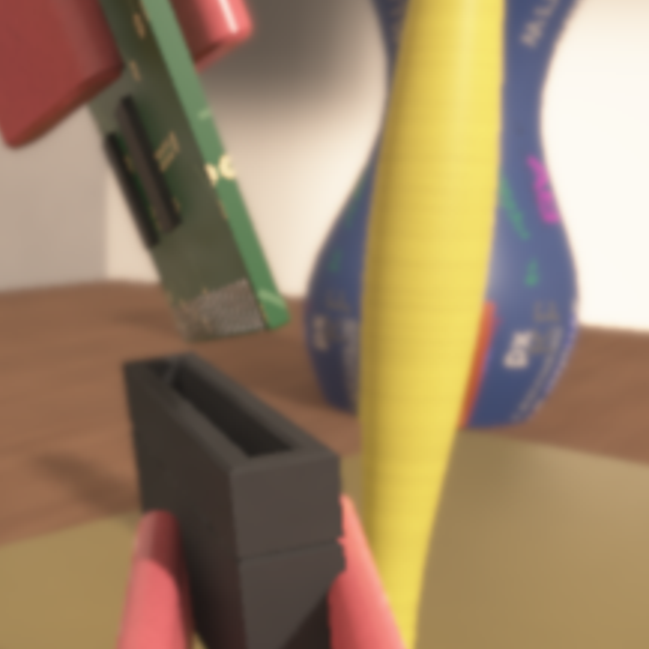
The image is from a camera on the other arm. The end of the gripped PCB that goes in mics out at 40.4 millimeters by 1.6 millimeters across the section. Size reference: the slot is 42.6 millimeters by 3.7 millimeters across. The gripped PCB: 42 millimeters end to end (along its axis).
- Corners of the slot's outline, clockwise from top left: [145, 361], [178, 355], [298, 448], [252, 456]
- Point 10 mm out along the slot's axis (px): [196, 286]
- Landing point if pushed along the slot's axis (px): [234, 401]
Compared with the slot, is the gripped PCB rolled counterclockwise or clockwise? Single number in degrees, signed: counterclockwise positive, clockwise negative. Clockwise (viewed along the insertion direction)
-1
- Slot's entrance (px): [208, 396]
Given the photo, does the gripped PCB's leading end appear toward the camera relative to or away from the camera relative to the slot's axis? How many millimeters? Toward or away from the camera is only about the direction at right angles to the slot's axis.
Toward, 3 mm
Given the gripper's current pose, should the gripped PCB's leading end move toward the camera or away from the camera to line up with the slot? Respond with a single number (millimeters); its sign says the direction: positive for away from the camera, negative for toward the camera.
3
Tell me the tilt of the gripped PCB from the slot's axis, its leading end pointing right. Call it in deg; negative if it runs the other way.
17
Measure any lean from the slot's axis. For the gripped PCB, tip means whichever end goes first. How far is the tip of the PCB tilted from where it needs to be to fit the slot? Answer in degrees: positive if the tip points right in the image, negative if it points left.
+17°
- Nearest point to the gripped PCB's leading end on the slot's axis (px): [201, 332]
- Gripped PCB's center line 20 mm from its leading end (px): [136, 108]
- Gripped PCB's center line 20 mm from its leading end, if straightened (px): [204, 85]
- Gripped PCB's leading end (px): [228, 335]
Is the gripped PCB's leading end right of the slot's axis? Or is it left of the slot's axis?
Right
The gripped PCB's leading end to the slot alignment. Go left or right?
Left
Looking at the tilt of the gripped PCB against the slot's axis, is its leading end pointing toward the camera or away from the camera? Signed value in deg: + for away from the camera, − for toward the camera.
-8
